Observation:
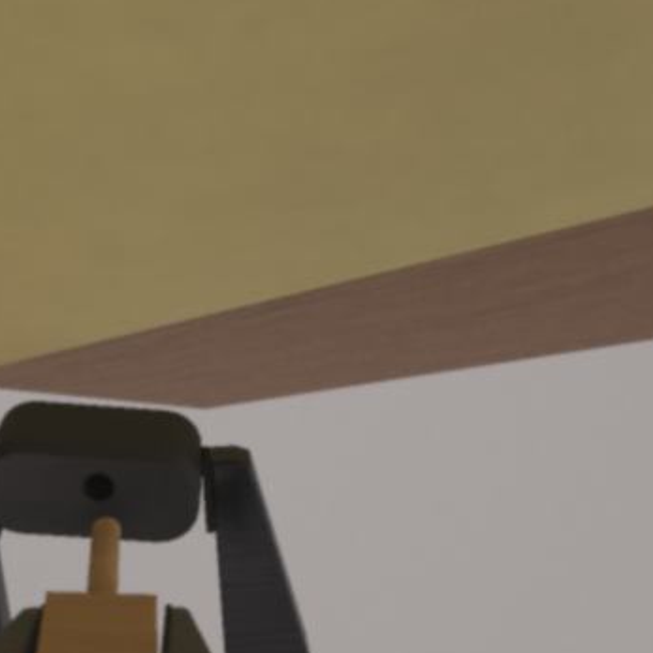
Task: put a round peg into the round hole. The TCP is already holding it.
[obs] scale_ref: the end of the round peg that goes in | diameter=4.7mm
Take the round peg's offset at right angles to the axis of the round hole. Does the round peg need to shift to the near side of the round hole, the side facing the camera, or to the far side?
near
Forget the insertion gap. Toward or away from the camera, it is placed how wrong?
Too far away from the camera
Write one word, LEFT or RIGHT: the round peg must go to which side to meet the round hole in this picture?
LEFT
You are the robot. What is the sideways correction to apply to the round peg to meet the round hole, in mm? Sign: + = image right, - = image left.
-2.5 mm
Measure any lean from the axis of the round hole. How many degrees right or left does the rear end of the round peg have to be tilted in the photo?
3° left.
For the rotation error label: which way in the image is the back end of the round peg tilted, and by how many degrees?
Right, 3°
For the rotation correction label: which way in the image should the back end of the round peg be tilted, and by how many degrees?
Left, 3°
